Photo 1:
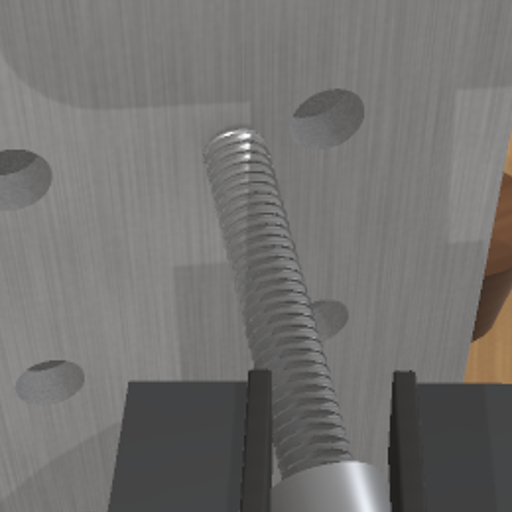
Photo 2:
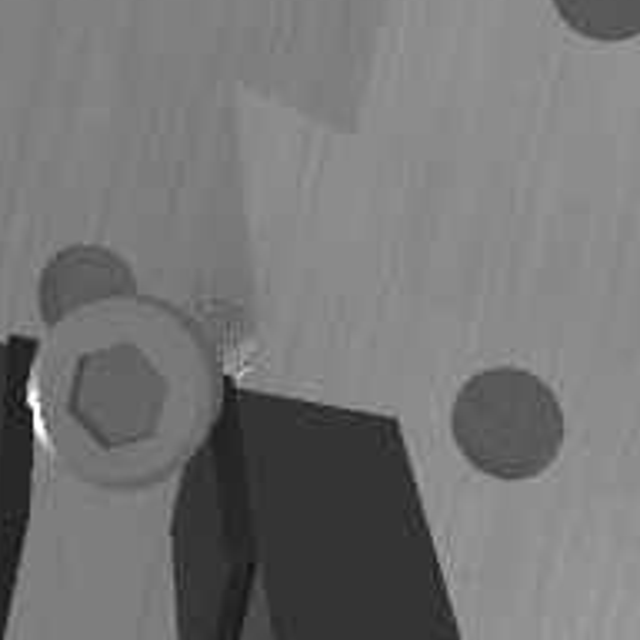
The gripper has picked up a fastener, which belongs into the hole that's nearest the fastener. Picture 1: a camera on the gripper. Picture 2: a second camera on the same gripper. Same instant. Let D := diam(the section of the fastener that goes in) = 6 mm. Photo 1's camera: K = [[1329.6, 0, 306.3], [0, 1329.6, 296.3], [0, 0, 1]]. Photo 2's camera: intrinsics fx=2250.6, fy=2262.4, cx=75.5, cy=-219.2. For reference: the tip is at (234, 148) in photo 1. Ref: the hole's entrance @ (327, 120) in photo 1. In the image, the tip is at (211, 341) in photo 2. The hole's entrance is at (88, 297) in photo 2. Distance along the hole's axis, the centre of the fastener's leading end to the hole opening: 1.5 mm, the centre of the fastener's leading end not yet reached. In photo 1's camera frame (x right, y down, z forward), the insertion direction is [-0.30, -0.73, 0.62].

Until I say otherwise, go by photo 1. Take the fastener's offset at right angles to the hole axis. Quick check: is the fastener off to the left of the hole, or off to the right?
It's off to the left.
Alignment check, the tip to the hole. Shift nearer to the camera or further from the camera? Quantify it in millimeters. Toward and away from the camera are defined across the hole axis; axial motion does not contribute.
3.0 mm further
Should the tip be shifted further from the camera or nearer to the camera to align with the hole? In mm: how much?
3.0 mm further
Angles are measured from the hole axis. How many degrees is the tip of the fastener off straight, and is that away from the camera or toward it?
7°, toward the camera
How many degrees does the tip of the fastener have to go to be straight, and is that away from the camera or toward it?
7°, away from the camera
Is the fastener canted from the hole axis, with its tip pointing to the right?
yes
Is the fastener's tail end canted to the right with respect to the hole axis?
no
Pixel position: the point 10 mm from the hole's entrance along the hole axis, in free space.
(363, 194)
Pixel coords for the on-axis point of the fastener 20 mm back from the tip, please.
(283, 337)
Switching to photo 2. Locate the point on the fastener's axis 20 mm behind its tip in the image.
(170, 365)
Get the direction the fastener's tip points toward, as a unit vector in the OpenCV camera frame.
[0.18, 0.17, 0.97]
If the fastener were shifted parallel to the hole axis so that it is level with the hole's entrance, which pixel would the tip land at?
(216, 337)
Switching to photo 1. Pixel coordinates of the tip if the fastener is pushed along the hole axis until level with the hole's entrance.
(230, 138)
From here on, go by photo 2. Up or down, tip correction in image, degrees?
Up 8°
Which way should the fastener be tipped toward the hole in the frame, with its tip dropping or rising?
rising
